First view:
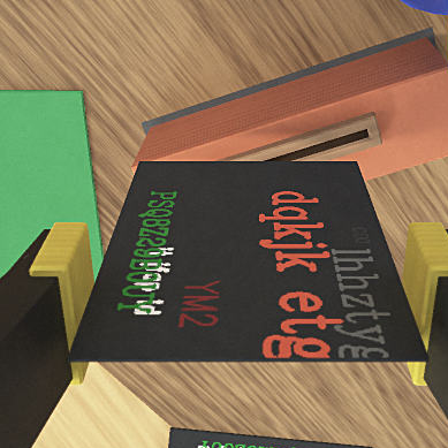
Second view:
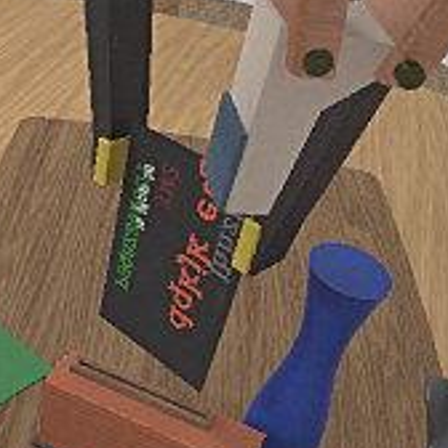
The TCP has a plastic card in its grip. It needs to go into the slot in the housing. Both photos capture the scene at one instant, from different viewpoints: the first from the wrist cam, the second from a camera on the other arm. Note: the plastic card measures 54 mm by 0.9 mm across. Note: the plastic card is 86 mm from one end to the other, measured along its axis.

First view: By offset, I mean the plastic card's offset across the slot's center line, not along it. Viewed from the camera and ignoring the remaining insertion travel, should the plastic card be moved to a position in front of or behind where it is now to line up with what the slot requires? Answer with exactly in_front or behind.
behind

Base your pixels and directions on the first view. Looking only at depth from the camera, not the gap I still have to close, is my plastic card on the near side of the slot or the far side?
It's on the near side.
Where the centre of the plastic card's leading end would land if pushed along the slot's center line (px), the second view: [142, 376]
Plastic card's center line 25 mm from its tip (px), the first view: [248, 202]
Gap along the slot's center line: 13 mm
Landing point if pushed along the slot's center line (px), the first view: [249, 146]
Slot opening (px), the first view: [266, 165]
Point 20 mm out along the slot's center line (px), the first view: [265, 193]

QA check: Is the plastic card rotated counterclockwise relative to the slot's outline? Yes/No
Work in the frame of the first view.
No
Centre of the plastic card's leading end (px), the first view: [248, 162]
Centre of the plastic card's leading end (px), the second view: [148, 352]

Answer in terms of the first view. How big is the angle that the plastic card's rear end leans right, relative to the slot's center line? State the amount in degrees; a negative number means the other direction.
2

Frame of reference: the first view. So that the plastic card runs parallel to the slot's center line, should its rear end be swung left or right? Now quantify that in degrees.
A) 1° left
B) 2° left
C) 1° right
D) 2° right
B
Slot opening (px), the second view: [142, 387]
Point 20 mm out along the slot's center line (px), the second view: [151, 349]
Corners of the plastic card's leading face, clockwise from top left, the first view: [144, 161], [351, 161], [351, 164], [145, 164]
